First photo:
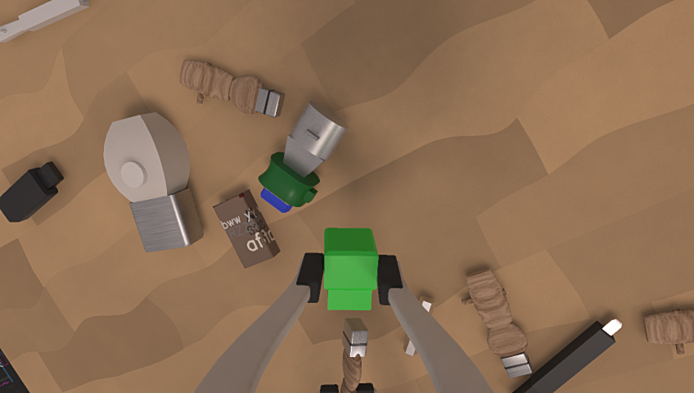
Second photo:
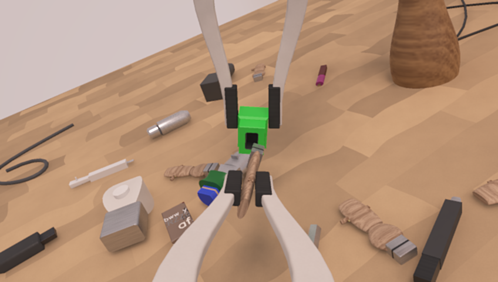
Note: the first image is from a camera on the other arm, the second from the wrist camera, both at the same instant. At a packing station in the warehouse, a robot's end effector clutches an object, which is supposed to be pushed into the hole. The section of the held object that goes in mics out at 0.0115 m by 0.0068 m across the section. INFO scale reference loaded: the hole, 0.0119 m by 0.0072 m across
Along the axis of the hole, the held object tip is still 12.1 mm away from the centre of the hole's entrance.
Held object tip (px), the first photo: x=356, y=324
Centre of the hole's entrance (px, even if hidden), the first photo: x=347, y=296
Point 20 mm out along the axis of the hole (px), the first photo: x=346, y=340
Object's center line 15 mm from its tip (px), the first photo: x=352, y=359
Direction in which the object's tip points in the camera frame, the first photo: [0.10, -0.97, -0.20]
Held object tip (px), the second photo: x=256, y=152
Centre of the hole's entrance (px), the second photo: x=251, y=141
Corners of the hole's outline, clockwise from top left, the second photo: x=246, y=132, x=257, y=133, x=257, y=149, x=245, y=148
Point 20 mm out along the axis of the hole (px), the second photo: x=249, y=161
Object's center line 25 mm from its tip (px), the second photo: x=251, y=175
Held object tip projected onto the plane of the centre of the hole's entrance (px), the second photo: x=257, y=140
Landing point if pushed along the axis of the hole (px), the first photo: x=357, y=297

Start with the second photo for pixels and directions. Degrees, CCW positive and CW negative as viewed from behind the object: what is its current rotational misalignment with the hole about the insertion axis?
-13°

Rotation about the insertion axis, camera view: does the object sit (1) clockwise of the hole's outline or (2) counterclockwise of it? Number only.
1

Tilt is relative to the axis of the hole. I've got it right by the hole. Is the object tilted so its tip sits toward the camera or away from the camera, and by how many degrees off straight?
Tip away from the camera, 7°

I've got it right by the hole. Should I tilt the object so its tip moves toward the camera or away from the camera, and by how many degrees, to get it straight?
Tip toward the camera, 7°

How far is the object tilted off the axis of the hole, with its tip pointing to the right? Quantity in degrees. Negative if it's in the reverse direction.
5

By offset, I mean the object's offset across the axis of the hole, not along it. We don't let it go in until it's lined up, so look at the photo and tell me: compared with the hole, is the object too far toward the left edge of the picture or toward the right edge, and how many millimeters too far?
Toward the right edge, 4 mm

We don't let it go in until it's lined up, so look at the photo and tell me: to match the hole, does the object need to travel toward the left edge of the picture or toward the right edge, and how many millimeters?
Toward the left edge, 4 mm

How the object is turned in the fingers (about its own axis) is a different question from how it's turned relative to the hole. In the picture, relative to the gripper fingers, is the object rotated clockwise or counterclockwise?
It's rotated clockwise.

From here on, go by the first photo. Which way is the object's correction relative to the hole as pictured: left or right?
Left

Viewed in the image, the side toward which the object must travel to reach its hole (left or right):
Left

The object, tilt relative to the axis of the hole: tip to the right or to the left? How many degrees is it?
Right, 4°
